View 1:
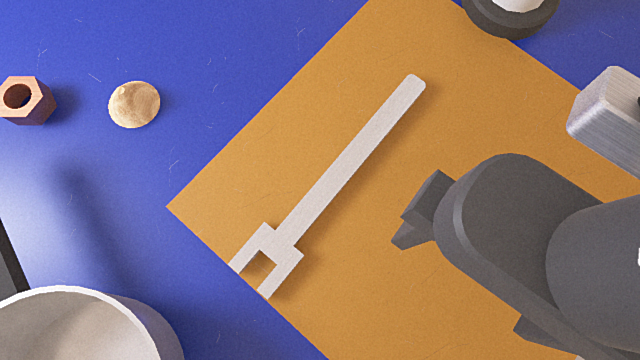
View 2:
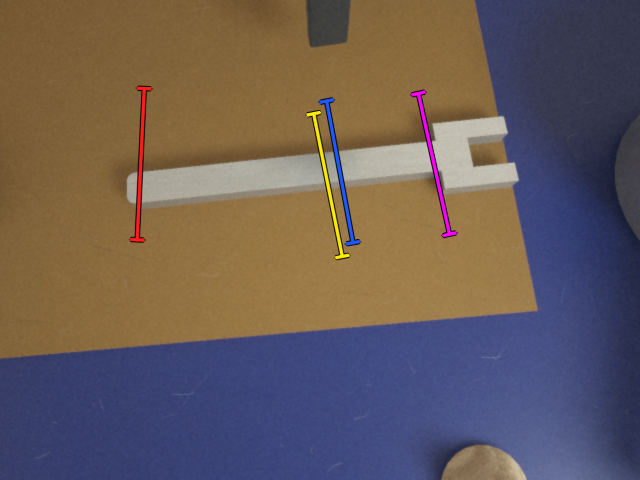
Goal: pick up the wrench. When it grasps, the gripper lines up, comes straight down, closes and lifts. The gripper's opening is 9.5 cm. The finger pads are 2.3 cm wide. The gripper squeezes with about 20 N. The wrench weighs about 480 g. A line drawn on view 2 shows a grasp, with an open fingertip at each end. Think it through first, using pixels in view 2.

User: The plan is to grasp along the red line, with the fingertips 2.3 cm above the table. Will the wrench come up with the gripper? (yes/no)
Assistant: Open fingertips: [144, 88] and [137, 239]
Way in: clear.
Between the pads: nothing. They close 1.1 cm short of it.
Answer: no
